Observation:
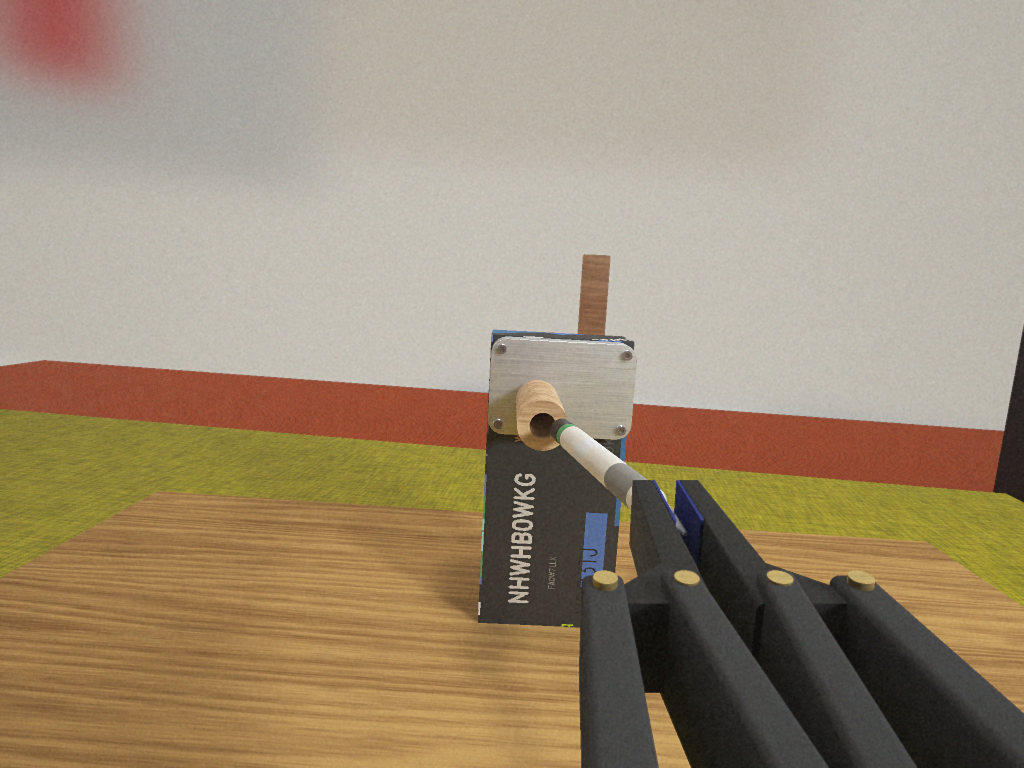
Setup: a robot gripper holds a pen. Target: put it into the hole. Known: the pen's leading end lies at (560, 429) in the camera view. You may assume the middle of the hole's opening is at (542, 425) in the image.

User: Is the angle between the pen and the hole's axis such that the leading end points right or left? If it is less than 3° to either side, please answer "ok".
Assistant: Left
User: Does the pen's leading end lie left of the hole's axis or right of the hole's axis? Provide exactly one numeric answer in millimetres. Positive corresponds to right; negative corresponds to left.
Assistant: 7.4
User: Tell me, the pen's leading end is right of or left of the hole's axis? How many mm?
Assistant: Right, 7.4 mm
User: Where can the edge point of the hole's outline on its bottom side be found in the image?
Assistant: (542, 438)
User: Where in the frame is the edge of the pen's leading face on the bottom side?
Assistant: (560, 438)
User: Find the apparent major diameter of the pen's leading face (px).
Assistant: 19 px
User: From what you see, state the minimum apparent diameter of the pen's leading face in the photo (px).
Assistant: 18 px
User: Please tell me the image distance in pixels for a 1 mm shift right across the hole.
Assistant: 2.3
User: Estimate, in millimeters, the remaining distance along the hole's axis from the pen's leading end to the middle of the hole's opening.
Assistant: Can't tell exactly from nearly end-on: probably 0 to 18 mm. A side view would settle it.
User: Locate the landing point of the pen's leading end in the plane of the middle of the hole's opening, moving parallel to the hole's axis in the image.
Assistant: (559, 426)
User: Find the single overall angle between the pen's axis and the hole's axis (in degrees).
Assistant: 11°
